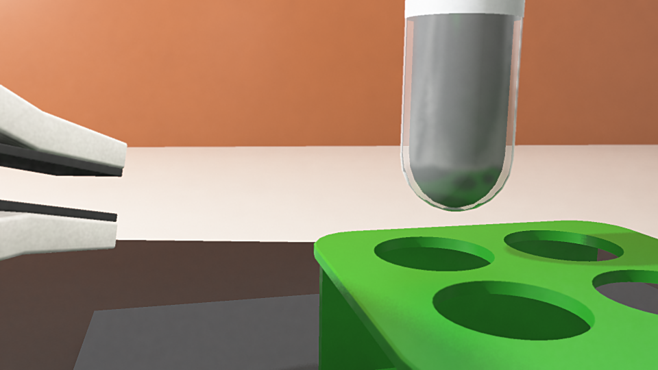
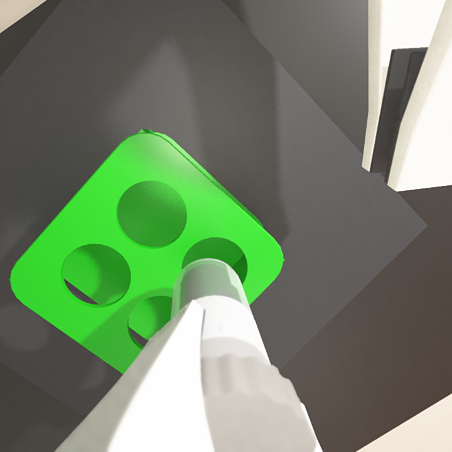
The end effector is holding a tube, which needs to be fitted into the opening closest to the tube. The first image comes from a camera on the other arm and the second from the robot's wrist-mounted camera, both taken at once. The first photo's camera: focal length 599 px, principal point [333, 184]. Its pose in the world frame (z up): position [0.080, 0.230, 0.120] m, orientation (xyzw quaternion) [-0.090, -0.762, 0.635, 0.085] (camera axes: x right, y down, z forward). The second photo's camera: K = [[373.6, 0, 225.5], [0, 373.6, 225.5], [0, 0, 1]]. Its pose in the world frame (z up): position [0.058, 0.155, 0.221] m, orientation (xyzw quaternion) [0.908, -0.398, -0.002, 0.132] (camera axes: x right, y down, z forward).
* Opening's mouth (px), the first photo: [433, 252]
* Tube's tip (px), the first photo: [453, 209]
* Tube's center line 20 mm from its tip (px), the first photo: [458, 116]
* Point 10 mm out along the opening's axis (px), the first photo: [435, 208]
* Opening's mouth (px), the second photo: [214, 269]
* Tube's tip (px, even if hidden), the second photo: [206, 279]
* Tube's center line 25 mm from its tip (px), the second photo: [210, 311]
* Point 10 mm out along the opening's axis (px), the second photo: [216, 278]
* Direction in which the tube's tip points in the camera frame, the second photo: [-0.10, -0.24, 0.97]
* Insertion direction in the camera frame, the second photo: [-0.10, -0.24, 0.97]
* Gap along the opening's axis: 10 mm
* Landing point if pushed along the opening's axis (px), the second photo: [204, 270]
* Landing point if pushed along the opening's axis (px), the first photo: [450, 255]
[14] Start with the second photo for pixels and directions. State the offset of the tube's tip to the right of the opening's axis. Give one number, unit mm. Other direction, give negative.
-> -4
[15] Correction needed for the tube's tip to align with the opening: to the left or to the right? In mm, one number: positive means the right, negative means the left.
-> 4
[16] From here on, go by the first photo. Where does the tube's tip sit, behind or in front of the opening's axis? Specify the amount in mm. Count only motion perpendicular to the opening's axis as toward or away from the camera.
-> In front, 1 mm
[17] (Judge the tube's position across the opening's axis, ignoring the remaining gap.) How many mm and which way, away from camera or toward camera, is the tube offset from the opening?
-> 1 mm toward the camera.
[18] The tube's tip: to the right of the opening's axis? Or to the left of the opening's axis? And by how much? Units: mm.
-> Right, 4 mm
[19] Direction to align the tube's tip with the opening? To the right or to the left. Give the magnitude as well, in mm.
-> Left, 4 mm
